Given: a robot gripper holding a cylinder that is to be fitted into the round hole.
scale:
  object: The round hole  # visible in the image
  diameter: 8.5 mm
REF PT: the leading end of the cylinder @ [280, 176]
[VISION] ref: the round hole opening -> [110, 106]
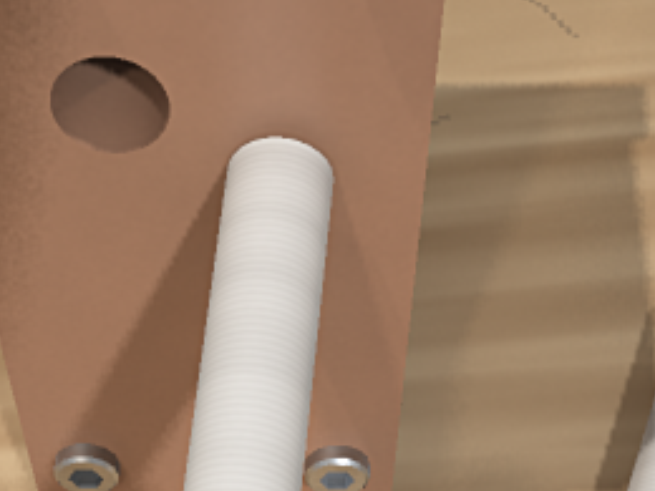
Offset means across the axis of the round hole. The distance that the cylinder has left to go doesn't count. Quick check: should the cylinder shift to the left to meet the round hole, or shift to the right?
It should shift to the left.
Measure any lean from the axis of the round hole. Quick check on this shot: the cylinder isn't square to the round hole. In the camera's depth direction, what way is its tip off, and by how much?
Toward the camera, 5°
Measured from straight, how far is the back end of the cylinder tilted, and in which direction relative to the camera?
5°, away from the camera
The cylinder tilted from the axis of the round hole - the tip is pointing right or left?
Right
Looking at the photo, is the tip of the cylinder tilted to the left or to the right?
To the right.
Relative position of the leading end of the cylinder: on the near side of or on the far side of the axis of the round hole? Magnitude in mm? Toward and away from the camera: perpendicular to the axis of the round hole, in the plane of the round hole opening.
5 mm to the far side
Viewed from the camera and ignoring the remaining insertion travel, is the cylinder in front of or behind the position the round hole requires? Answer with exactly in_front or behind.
behind
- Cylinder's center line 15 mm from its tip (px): [260, 344]
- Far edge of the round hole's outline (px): [110, 153]
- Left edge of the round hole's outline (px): [49, 102]
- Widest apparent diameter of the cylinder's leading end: 106 px
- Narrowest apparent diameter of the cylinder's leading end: 75 px
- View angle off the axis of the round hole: 42°
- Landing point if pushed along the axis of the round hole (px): [280, 171]
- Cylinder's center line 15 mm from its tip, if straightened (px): [277, 335]
